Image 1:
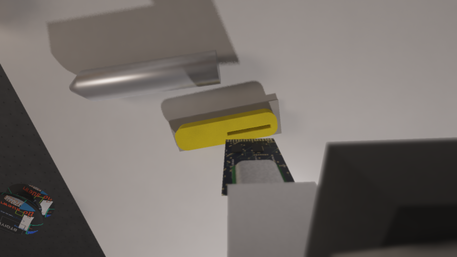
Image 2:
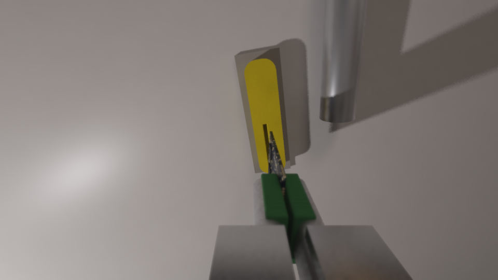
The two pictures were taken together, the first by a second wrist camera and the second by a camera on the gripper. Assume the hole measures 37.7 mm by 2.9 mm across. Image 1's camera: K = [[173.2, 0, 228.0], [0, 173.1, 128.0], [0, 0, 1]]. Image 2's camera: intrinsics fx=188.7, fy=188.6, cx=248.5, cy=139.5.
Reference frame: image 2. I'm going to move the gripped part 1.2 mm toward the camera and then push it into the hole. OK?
No. That move goes the wrong way. Roll the gripped part 9 deg counterclockwise, as seen from its rear end. Move the gripped part 1.2 mm away from the camera. Then push it straight in.
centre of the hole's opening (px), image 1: x=248, y=129
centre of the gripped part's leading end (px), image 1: x=249, y=139
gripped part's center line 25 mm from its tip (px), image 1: x=253, y=157
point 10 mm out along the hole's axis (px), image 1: x=249, y=134
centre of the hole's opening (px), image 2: x=267, y=146
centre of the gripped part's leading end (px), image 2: x=269, y=155
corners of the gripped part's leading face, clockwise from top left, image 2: x=269, y=131, x=272, y=131, x=269, y=177, x=267, y=177
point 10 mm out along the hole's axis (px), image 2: x=269, y=152
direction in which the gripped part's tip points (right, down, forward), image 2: [0.01, -0.36, 0.93]
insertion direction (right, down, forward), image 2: [0.00, -0.38, 0.93]
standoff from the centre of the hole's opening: 17.9 mm
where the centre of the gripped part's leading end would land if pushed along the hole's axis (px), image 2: x=267, y=145
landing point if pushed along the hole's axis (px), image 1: x=247, y=130
